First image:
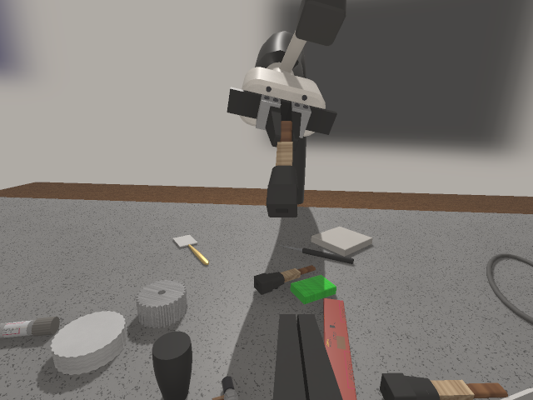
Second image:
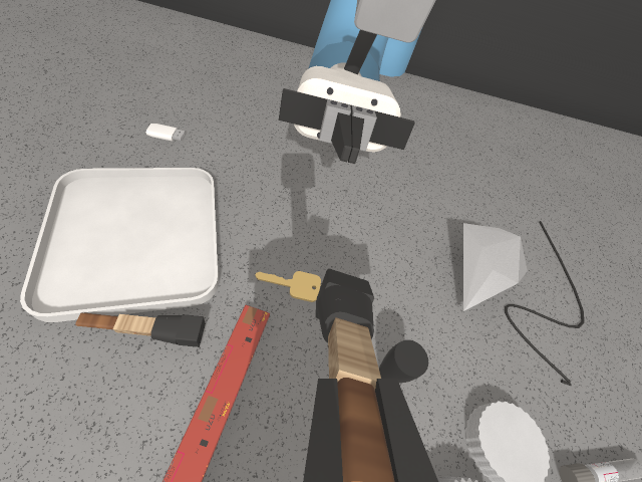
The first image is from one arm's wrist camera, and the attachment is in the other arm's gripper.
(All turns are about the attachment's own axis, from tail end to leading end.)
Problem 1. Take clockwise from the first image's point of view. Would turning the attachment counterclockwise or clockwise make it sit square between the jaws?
Clockwise

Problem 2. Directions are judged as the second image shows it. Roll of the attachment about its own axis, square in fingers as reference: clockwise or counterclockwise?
Clockwise

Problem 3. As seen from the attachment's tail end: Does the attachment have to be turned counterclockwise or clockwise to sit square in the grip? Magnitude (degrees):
19 deg counterclockwise

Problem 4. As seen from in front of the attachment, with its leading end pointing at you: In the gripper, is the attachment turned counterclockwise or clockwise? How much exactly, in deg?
19 deg counterclockwise

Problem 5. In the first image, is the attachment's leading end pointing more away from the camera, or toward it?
Toward
